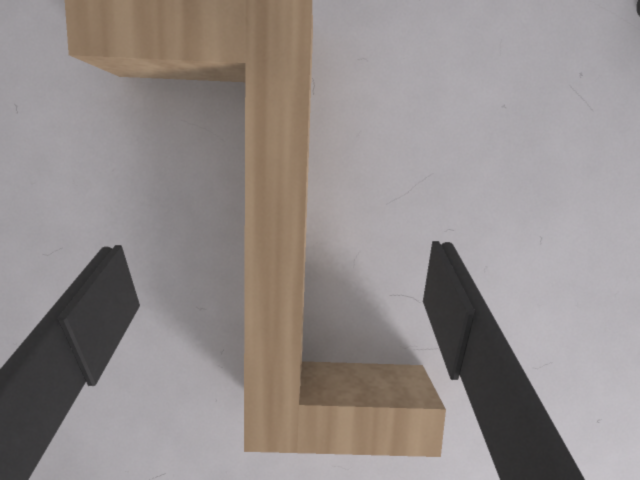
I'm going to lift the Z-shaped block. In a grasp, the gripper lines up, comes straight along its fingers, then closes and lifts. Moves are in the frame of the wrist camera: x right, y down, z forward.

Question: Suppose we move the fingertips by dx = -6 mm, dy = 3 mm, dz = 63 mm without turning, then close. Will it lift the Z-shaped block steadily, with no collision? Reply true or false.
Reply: true

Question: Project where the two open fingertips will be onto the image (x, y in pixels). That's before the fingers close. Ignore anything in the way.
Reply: [187, 269] and [374, 266]
